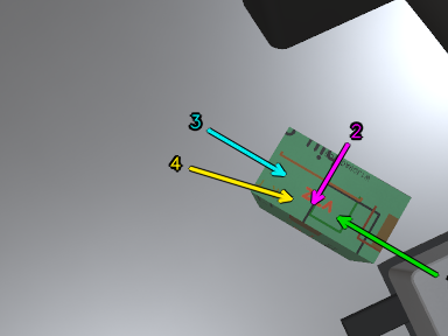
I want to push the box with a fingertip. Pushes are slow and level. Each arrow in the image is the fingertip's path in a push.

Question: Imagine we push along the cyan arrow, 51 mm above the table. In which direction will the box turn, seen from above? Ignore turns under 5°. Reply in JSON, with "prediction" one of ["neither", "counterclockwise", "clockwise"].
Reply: {"prediction": "neither"}
